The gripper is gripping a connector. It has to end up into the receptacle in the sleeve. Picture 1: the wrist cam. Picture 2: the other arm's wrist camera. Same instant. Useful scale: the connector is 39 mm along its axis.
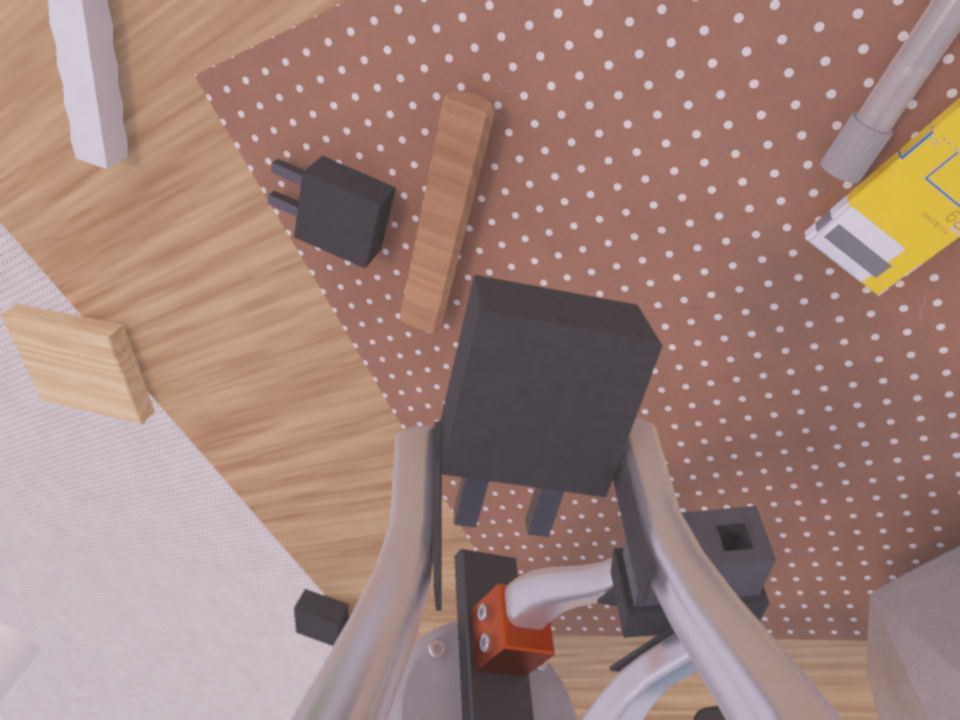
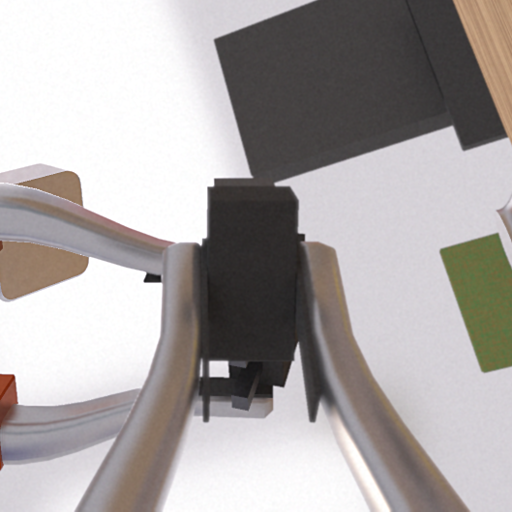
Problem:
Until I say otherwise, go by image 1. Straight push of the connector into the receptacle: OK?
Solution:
Not yet. Swing the connector's rear end 11 degrees left and 24 degrees towards the camera, pivoting on its tip. Shift the connector 33 mm right and 9 mm away from the camera. Then push it straight in.

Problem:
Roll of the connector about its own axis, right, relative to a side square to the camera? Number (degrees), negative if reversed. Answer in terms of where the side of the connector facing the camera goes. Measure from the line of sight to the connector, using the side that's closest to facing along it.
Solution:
+16

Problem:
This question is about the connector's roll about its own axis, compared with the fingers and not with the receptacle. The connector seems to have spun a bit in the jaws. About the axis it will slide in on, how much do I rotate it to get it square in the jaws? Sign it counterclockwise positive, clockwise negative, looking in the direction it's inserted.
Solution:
-2°

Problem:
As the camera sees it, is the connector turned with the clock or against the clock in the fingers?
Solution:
against

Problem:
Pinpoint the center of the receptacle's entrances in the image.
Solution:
(700, 538)

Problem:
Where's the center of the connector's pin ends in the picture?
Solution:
(500, 523)

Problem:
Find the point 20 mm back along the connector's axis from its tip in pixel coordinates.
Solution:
(531, 420)

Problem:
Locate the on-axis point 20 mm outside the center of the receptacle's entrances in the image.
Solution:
(721, 472)

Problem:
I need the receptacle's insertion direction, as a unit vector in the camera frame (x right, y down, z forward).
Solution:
[0.07, 0.67, 0.74]

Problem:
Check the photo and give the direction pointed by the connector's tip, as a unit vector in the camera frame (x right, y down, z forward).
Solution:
[-0.22, 0.87, 0.45]

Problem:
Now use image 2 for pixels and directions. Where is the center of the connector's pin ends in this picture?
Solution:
(238, 381)

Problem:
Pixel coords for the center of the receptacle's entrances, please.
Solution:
(241, 237)

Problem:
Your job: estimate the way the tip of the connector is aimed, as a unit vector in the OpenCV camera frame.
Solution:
[-0.32, 0.46, -0.83]

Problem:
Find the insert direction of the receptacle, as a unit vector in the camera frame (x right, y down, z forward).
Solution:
[0.00, 0.19, -0.98]

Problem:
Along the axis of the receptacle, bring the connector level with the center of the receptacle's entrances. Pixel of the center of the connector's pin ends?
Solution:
(241, 407)

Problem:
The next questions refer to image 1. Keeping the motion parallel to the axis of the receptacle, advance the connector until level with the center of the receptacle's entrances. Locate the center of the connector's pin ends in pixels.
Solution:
(503, 554)
